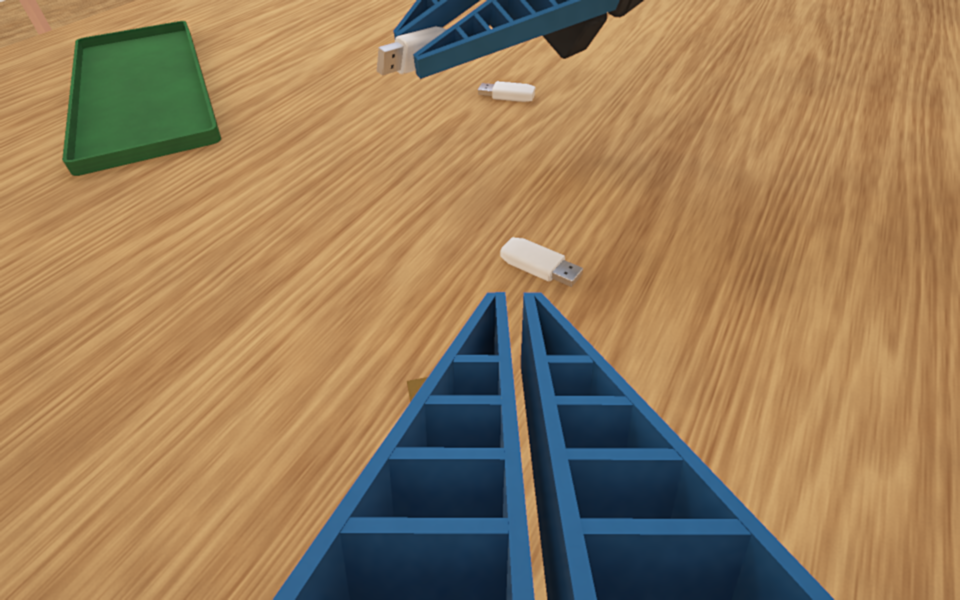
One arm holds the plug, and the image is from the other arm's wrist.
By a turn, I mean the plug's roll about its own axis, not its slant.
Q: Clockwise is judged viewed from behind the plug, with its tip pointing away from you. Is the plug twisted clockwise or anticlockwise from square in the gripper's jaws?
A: Clockwise

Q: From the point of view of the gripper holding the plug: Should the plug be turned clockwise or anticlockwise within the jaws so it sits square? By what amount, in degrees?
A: Anticlockwise, 17°

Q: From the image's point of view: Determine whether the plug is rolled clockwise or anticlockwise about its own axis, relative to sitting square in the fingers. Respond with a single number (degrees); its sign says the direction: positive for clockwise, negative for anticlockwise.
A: -17
